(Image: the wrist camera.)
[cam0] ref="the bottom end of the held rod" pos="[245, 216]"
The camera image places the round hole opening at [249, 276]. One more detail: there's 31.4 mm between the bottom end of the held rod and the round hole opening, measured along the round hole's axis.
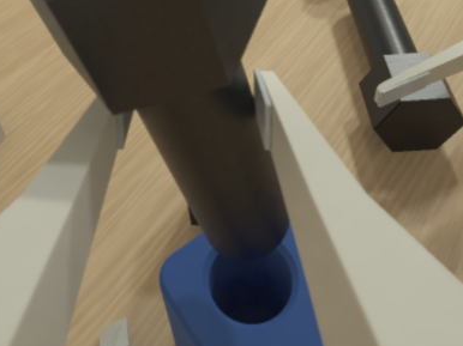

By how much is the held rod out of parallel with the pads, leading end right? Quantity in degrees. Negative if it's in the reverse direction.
+15

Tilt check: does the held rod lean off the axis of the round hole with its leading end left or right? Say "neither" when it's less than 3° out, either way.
Right

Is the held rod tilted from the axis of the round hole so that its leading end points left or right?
Right

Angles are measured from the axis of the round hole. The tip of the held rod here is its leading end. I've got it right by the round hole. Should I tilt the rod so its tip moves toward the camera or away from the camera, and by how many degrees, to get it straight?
Tip toward the camera, 4°

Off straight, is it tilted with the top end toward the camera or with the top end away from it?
Top toward

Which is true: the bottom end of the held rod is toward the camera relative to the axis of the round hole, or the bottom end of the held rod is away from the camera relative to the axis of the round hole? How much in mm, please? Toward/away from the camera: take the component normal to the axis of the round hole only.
2.4 mm away
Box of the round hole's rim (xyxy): [208, 236, 292, 321]
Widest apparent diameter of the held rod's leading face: 89 px
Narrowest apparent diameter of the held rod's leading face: 83 px
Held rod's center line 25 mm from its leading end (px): [226, 170]
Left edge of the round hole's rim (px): [208, 278]
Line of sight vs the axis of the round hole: 26°
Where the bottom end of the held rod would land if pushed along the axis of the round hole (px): [249, 269]
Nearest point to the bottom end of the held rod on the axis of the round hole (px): [246, 223]
